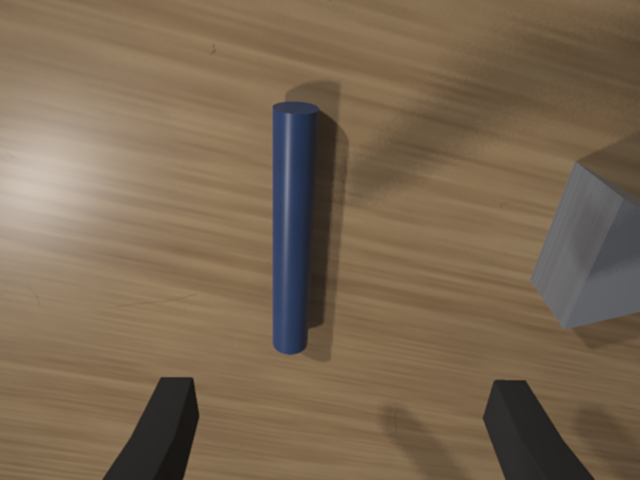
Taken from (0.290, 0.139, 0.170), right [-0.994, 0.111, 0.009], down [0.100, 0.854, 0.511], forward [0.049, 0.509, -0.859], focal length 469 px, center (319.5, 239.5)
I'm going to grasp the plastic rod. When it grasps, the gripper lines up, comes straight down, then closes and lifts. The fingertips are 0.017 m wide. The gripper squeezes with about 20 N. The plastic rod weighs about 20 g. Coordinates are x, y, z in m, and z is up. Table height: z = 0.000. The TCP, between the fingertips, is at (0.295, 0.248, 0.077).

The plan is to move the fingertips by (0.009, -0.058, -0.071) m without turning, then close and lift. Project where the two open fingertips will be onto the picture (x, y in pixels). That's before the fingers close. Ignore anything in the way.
(174, 131) and (411, 135)

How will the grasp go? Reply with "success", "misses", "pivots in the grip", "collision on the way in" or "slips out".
success
